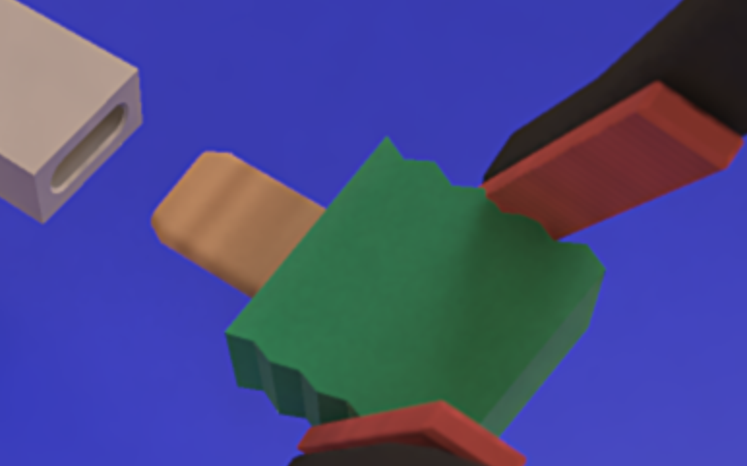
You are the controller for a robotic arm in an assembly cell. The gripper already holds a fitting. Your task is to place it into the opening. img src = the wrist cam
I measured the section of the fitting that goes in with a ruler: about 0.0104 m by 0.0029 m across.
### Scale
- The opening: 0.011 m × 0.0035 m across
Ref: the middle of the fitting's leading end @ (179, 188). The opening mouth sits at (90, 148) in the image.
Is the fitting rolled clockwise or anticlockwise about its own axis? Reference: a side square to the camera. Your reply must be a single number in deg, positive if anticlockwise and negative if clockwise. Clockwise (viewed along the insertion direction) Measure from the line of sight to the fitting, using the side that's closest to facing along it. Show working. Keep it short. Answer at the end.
Across its tip, its midline runs from (151, 223) to (208, 154)
Square to the camera, that would run from (155, 229) to (204, 148)
So it's rolled about 21° clockwise
Final answer: -21
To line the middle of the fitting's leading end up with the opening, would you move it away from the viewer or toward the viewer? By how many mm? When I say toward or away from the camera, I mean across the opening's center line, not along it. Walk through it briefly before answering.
Tip at (179, 188), opening at (90, 148)
Gap along the axis ≈ 11.6 mm
Pushed straight in, it lands at (85, 132)
Its miss has a component of 11.6 px toward the viewer
Scale that way ≈ 4.81 px/mm
Offset = 11.6 / 4.81 = 2.4 mm
Final answer: away, 2.4 mm
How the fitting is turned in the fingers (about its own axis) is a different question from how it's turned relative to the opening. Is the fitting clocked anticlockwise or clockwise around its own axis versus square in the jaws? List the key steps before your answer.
Across its tip, its midline runs from (151, 223) to (208, 154)
Square in the fingers, that would run from (152, 225) to (207, 152)
So it's rolled about 6° clockwise
Final answer: clockwise
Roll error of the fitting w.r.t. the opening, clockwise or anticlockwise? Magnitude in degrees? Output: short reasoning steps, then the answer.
Across its tip, its midline runs from (151, 223) to (208, 154)
Matched to the opening, that would run from (150, 219) to (208, 158)
So it's rolled about 9° anticlockwise
Final answer: anticlockwise, 9°
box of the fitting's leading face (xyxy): [150, 152, 208, 225]
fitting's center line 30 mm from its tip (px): (457, 355)
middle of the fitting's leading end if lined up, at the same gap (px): (182, 203)
